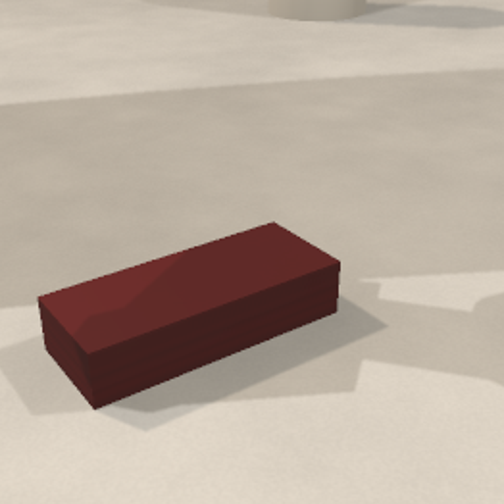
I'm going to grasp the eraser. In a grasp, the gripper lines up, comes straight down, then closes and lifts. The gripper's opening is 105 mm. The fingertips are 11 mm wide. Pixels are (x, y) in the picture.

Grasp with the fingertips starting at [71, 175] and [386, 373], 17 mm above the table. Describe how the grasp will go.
The fingers miss it, and close on air.
